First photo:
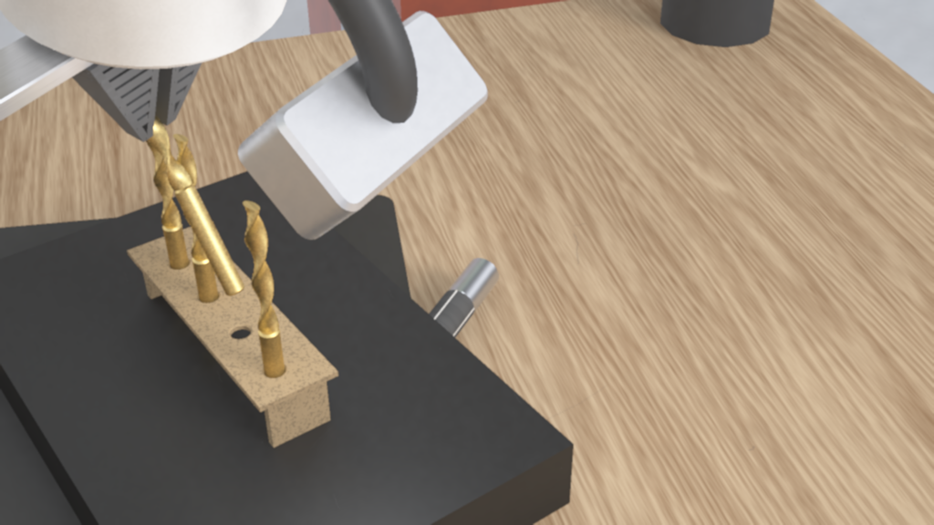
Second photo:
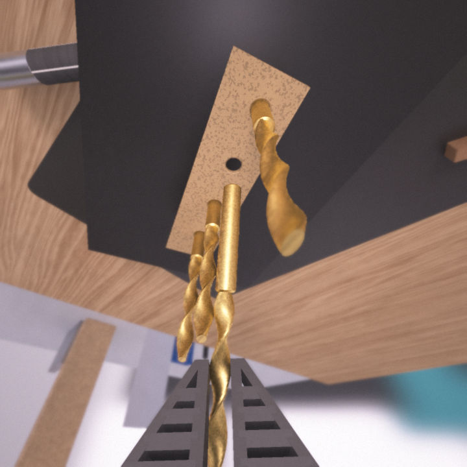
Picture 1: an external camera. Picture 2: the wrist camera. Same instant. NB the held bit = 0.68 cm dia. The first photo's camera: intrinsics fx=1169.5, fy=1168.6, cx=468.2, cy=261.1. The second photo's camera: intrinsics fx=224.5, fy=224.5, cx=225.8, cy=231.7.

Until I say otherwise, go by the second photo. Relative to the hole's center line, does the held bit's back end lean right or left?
left
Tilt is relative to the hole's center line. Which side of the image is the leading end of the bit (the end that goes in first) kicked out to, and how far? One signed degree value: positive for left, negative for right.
-3°
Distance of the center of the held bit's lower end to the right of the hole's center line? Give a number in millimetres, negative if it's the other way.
-0.4
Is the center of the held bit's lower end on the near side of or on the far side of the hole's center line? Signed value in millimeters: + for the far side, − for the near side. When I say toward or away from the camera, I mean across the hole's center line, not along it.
-0.7
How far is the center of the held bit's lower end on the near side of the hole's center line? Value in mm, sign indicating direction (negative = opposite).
+0.7
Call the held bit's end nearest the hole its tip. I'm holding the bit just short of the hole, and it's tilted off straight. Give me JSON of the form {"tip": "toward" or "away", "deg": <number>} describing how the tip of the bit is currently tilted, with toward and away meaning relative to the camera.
{"tip": "toward", "deg": 28}
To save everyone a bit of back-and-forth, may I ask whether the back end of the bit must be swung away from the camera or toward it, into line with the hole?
Toward
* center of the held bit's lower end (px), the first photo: (236, 291)
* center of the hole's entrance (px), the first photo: (240, 331)
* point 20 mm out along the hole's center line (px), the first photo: (232, 285)
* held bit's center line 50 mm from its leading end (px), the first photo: (167, 155)
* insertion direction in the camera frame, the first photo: [0.01, 0.80, 0.60]
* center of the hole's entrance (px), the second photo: (233, 165)
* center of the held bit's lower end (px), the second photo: (232, 187)
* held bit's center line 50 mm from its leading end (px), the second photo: (222, 328)
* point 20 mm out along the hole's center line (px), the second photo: (233, 193)
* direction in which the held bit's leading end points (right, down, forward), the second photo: [0.07, -0.96, 0.28]
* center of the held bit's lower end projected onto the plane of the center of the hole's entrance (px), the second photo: (232, 164)
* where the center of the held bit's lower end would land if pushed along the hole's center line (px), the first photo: (242, 331)
